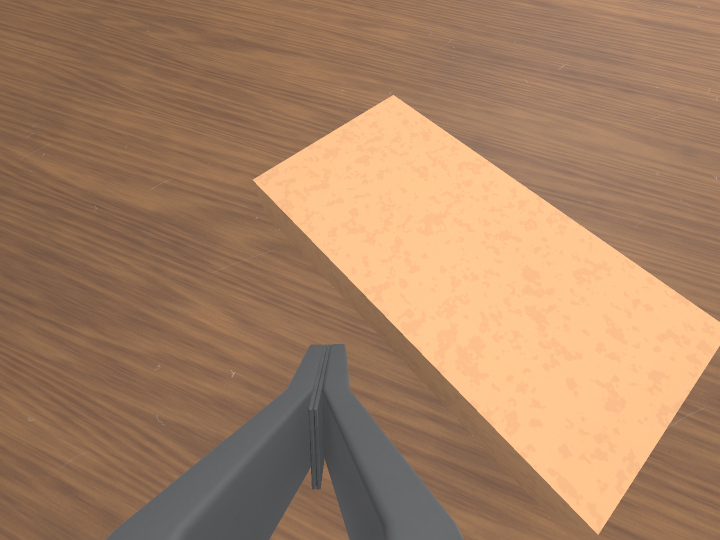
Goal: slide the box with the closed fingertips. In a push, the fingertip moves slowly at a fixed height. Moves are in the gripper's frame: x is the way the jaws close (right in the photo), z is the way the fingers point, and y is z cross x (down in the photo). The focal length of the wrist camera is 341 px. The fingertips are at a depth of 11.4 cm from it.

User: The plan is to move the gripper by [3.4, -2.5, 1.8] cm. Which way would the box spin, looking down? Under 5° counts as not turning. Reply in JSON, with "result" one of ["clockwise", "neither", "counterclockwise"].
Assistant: {"result": "neither"}

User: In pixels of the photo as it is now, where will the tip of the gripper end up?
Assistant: [421, 287]
